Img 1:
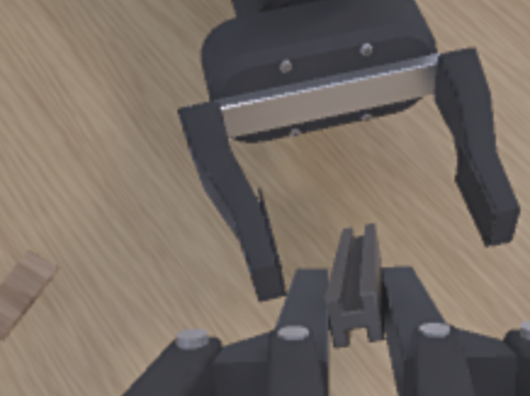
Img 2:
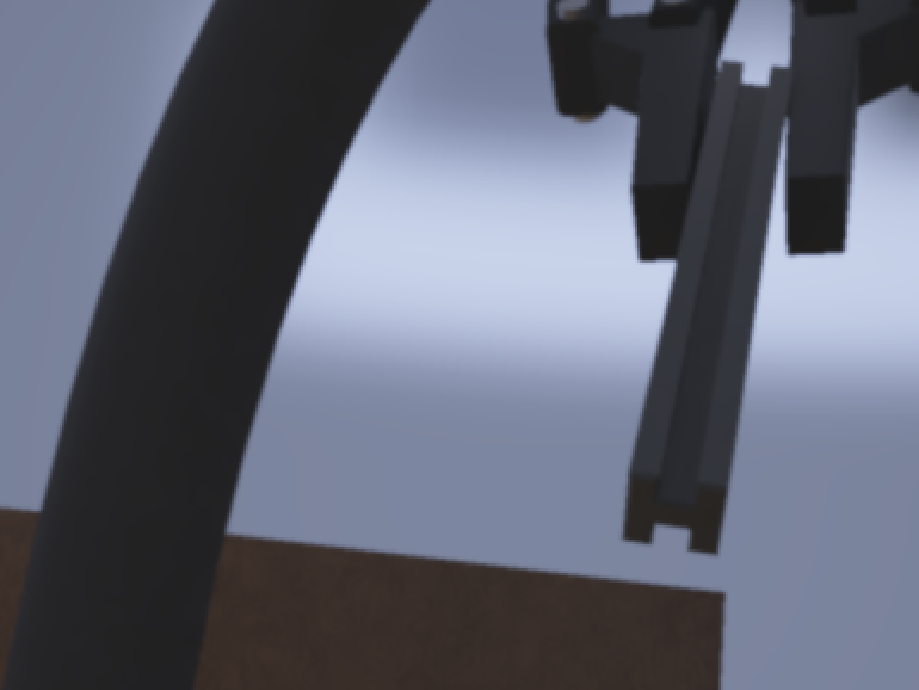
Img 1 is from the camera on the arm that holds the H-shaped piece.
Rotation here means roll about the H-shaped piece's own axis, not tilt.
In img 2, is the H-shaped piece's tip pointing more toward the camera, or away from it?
toward

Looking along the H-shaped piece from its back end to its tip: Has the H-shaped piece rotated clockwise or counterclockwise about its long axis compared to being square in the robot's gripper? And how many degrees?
counterclockwise, 10.0 degrees
